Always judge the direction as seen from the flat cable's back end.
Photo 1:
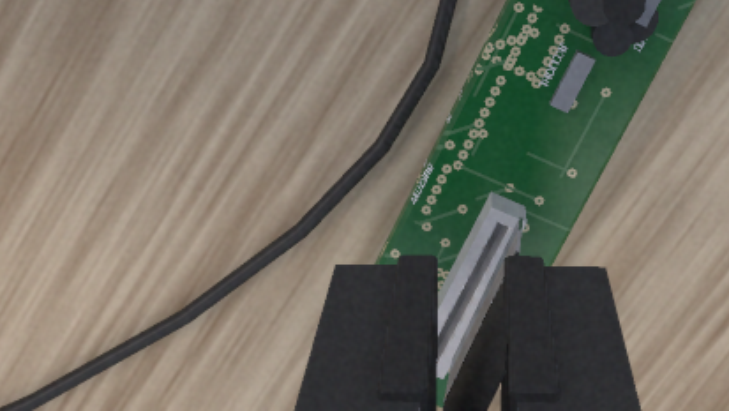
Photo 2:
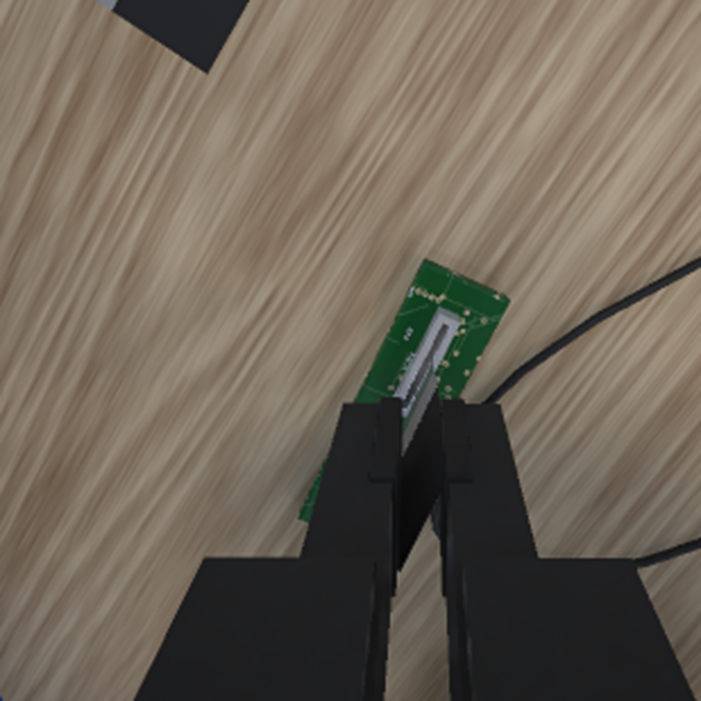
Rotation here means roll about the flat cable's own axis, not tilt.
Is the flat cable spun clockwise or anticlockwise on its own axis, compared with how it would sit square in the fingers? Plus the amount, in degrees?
22 degrees clockwise
